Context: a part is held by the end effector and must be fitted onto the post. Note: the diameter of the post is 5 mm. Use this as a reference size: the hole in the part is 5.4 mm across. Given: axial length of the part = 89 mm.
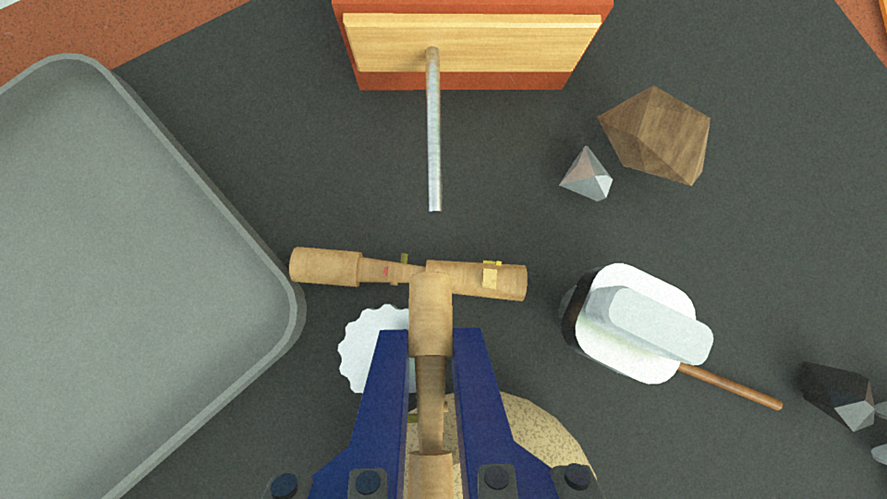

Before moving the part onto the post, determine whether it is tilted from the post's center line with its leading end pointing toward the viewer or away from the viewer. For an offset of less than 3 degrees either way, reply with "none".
away

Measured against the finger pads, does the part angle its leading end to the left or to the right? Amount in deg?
1 degree right

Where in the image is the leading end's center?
(430, 277)

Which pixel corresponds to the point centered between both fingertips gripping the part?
(430, 351)

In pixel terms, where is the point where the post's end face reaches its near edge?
(435, 210)

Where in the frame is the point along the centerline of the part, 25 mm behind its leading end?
(430, 357)

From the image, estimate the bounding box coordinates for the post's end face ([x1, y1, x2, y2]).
[427, 210, 442, 214]

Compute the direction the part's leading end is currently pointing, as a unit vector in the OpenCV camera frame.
[-0.01, -0.94, 0.34]

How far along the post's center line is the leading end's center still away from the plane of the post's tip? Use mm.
21 mm

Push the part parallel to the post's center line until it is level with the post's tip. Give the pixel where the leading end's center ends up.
(429, 212)
